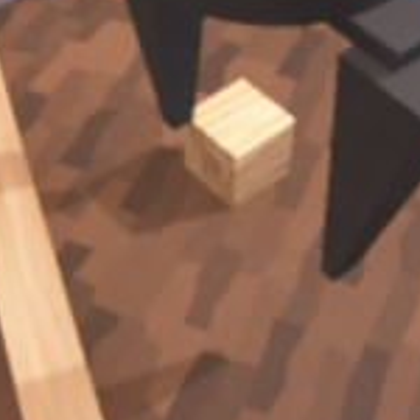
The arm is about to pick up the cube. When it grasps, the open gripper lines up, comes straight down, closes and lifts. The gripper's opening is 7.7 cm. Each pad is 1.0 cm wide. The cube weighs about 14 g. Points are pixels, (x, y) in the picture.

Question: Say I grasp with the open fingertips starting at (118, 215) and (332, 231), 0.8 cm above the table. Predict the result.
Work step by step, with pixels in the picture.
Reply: Way in: clear.
Between the pads: nothing. They close 0.8 cm to the side of it.
Answer: The fingers miss it, and close on air.
